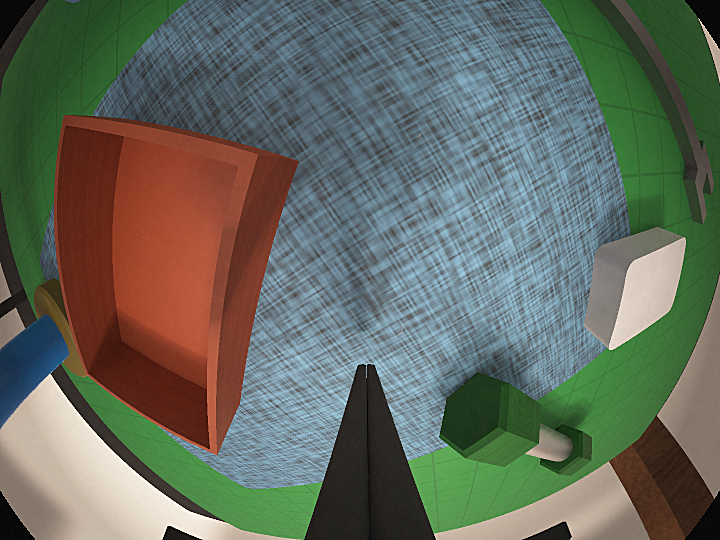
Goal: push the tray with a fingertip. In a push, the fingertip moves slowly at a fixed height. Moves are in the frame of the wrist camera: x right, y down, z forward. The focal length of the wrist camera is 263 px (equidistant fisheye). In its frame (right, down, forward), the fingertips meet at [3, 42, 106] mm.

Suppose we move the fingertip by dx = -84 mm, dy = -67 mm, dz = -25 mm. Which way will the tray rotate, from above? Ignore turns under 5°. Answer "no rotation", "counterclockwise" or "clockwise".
counterclockwise

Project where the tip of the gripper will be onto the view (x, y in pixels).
[156, 206]

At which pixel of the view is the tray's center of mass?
[153, 290]
